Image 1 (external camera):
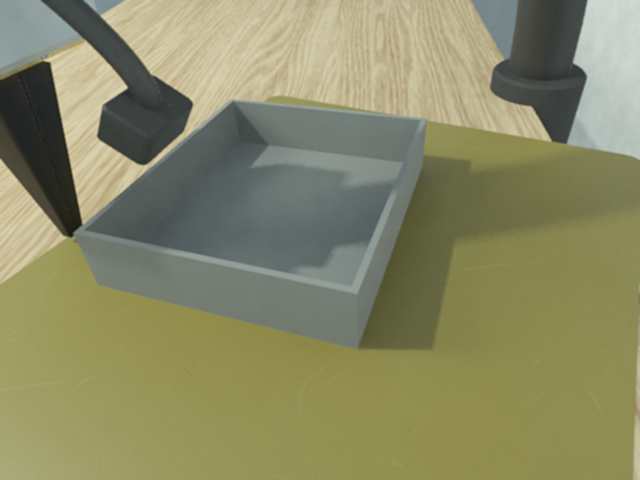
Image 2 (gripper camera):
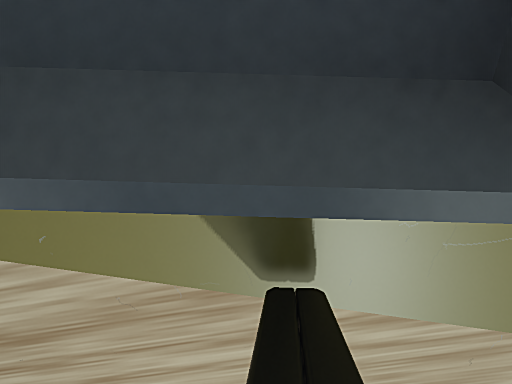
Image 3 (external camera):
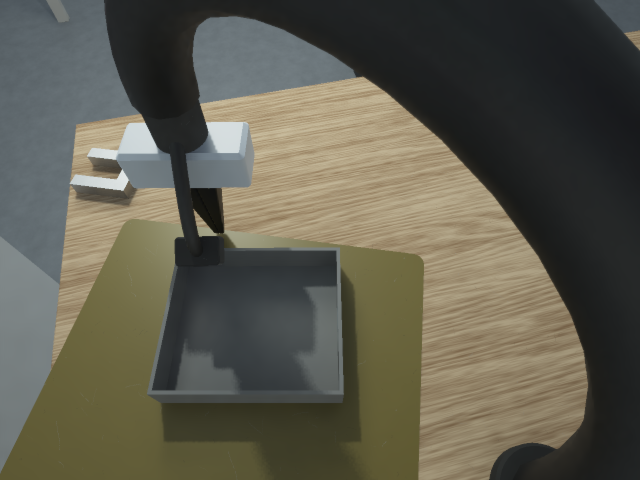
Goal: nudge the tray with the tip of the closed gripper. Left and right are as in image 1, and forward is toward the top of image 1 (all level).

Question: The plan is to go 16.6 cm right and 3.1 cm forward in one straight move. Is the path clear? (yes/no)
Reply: no
